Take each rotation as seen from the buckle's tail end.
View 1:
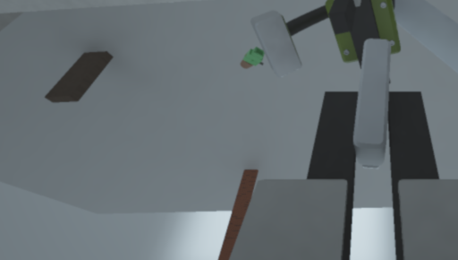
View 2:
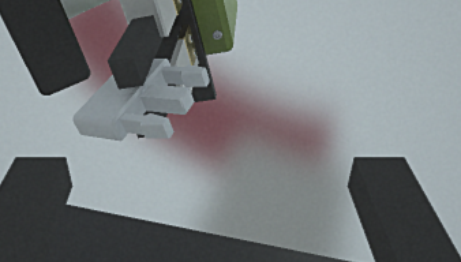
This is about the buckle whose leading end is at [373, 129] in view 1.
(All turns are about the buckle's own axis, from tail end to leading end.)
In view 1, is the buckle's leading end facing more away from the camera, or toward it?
Away
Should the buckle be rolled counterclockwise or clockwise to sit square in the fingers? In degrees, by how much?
Counterclockwise, 4°
